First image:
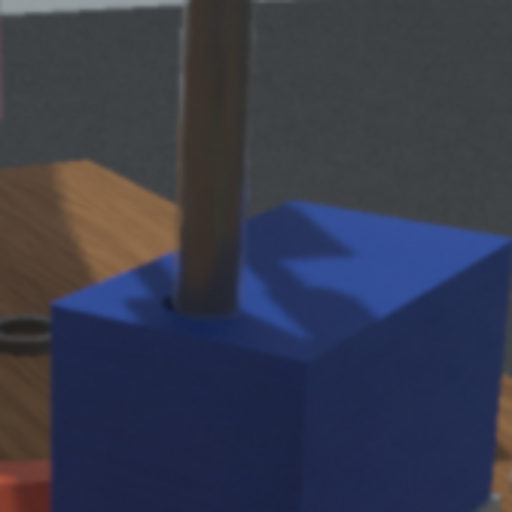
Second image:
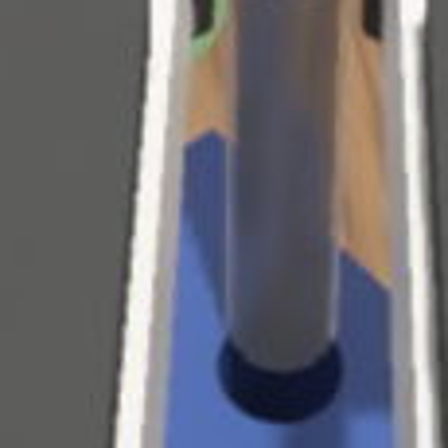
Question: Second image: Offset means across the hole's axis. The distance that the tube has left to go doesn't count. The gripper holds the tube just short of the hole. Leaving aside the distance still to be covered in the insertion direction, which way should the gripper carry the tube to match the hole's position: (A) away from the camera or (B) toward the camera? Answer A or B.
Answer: B
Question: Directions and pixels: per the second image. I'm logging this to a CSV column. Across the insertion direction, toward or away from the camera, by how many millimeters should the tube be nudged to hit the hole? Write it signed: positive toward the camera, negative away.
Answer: 3.8
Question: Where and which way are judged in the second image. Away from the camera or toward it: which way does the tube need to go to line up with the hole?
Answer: toward
